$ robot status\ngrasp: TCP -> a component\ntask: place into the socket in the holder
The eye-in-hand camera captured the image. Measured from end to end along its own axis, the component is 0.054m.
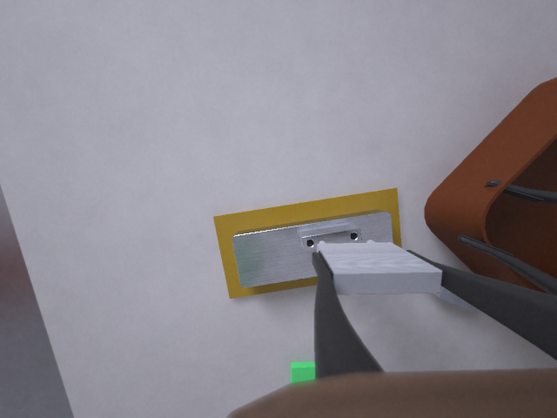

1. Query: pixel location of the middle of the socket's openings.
(332, 239)
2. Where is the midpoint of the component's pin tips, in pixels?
(345, 243)
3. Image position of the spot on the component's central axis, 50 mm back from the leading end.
(382, 278)
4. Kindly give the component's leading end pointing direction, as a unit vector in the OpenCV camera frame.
[0.01, -0.14, 0.99]
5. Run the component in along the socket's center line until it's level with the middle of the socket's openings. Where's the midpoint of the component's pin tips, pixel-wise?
(340, 239)
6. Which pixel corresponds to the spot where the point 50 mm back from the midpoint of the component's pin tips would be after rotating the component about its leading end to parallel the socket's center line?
(386, 277)
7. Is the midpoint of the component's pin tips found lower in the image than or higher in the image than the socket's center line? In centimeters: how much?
Higher, 0.04 cm
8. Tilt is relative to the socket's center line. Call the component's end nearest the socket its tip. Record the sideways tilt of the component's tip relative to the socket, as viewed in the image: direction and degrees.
Right, 2°
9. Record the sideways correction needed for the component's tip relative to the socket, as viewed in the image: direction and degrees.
Left, 2°
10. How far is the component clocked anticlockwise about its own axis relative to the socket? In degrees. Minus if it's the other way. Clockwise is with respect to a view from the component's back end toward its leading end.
-7
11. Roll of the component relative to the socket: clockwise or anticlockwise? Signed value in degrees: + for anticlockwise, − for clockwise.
-7
